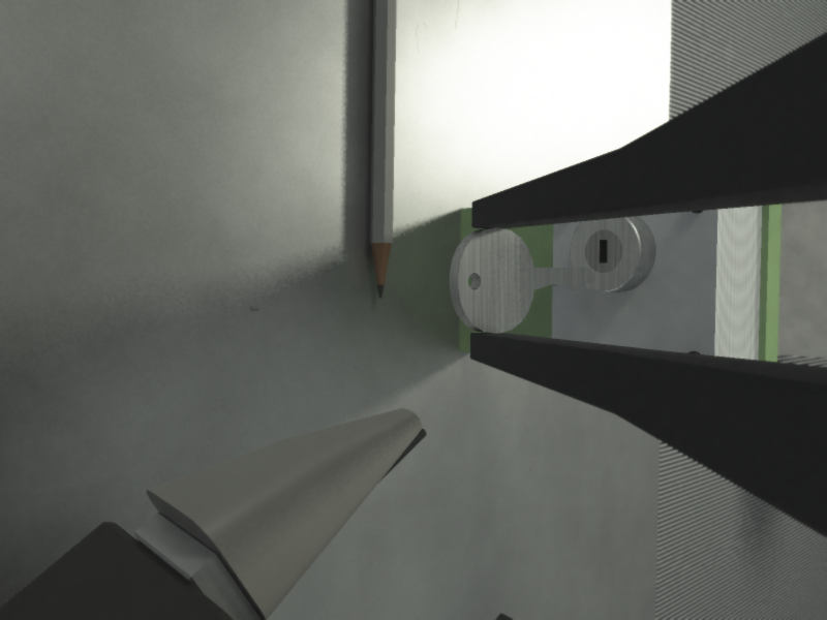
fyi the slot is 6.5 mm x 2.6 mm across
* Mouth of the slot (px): (603, 251)
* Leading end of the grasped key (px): (591, 278)
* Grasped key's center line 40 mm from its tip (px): (483, 280)
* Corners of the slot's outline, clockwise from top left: (599, 239), (607, 239), (607, 262), (599, 262)
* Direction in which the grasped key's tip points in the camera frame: [0.79, -0.04, 0.61]
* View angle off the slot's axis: 32 deg
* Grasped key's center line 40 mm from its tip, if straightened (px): (498, 277)
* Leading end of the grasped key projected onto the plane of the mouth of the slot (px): (608, 278)

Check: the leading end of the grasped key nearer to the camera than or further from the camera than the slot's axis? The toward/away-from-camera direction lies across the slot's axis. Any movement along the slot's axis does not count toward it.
Nearer

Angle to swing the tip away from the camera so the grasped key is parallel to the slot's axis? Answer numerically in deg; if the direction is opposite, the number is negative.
7

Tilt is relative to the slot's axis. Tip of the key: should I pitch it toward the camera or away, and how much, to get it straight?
Away, 7°

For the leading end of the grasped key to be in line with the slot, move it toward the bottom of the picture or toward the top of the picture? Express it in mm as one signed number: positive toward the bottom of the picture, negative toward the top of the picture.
-7.6

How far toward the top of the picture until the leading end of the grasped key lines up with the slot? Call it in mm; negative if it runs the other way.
7.6

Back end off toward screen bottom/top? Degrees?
Toward screen bottom, 2°

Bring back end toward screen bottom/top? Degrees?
Toward screen top, 2°
